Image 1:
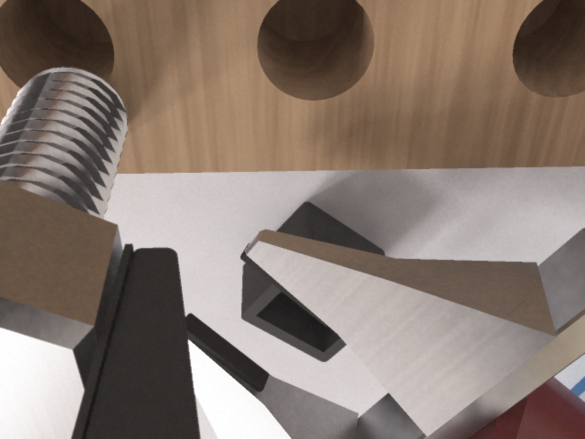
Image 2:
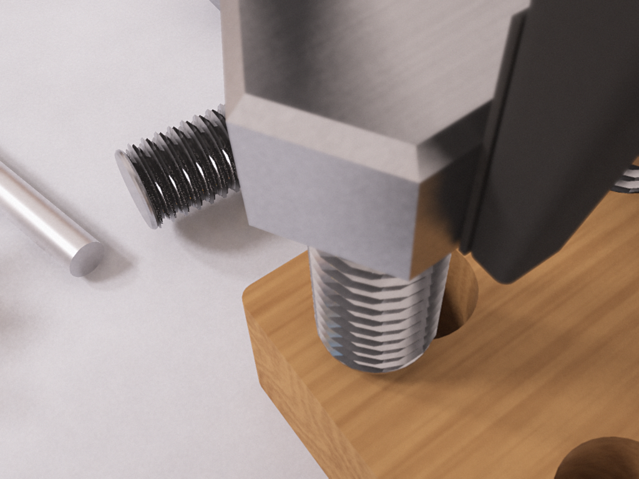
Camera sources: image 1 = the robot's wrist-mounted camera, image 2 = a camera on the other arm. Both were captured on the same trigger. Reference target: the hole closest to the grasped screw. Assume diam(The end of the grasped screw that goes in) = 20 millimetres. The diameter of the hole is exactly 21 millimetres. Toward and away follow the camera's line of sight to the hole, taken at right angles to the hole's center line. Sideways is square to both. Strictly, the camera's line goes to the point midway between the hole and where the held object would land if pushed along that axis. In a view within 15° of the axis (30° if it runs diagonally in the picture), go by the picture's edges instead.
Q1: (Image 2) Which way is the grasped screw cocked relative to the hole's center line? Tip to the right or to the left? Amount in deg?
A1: right, 1 deg
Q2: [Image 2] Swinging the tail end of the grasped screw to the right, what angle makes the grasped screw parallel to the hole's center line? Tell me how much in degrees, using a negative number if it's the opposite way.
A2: 1
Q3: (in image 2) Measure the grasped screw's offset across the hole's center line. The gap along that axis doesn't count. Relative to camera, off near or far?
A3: Near
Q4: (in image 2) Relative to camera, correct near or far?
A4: Far
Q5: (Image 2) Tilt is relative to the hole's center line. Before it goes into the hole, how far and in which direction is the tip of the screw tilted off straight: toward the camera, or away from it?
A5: 3° away from the camera
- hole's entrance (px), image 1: [53, 48]
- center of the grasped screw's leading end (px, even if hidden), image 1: [74, 113]
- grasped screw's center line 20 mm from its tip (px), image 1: [49, 175]
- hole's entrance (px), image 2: [416, 285]
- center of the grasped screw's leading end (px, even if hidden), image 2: [375, 320]
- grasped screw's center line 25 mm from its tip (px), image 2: [378, 236]
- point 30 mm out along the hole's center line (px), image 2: [434, 173]
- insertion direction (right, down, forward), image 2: [0.02, 0.58, 0.82]
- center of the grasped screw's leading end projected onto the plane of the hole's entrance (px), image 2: [375, 329]
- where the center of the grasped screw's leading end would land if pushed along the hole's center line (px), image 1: [78, 105]
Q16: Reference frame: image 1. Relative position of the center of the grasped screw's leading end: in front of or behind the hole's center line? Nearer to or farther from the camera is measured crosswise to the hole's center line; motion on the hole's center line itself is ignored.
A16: behind
